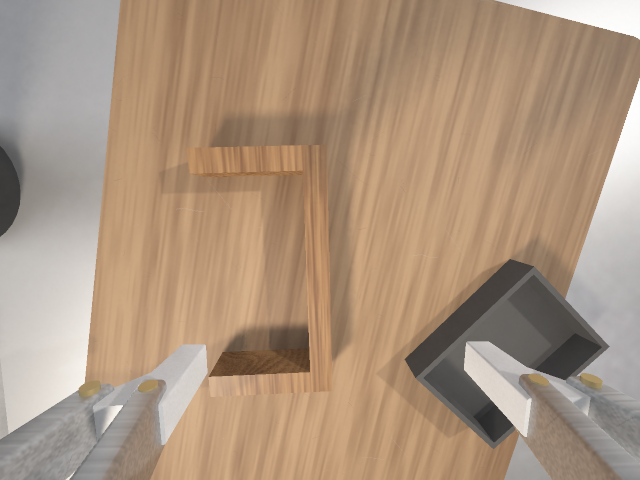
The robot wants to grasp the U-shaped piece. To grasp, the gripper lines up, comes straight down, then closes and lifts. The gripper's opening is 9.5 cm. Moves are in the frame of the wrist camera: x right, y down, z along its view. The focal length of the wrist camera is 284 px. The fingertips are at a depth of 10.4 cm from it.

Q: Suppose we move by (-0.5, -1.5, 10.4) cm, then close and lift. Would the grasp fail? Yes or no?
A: No

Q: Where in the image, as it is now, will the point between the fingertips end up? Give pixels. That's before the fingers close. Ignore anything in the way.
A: (322, 278)

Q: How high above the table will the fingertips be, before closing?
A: 1.0 cm

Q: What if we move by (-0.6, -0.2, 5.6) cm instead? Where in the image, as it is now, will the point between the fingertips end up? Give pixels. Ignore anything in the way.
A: (320, 313)
